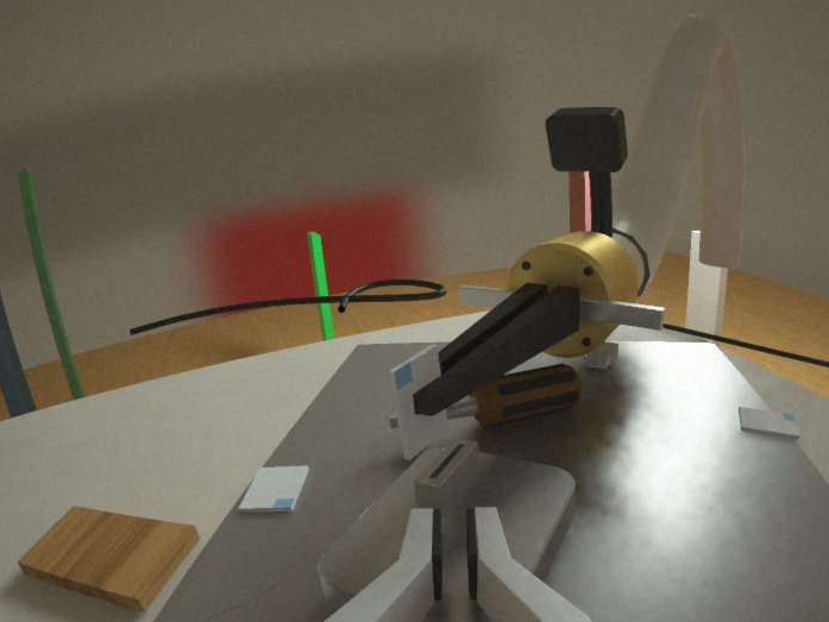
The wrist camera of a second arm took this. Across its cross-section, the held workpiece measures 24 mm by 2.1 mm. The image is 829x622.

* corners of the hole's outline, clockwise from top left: (458, 443), (464, 444), (434, 478), (428, 477)
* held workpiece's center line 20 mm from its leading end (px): (419, 390)
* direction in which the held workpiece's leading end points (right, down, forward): [0.12, 0.88, 0.46]
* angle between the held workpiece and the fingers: 91°
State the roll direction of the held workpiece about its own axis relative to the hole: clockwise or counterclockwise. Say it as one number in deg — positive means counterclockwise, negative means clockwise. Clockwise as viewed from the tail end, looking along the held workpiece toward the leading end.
-6
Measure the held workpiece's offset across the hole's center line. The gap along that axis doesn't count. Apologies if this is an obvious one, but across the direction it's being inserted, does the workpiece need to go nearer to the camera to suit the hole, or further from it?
further
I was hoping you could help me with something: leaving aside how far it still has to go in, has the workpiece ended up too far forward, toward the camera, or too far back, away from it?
forward
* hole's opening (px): (447, 460)
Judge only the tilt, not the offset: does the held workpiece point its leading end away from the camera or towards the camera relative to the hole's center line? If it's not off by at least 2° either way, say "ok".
ok
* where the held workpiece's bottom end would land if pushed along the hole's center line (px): (429, 466)
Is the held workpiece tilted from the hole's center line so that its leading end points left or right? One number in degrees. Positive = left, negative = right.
-3
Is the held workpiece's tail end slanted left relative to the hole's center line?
yes
